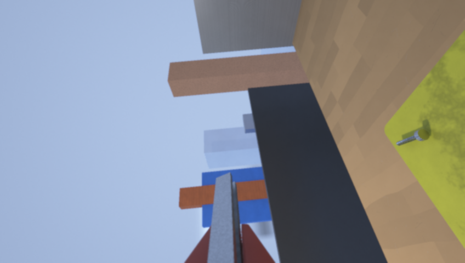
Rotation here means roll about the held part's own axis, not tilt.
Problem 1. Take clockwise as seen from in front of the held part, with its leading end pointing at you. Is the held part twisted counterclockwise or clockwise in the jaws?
Clockwise
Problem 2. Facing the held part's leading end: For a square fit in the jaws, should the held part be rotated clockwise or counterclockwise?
Counterclockwise
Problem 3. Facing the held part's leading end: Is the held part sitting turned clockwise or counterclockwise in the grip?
Clockwise
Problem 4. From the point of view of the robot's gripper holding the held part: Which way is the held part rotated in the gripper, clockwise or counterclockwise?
Counterclockwise
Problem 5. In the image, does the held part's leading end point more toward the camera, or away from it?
Away
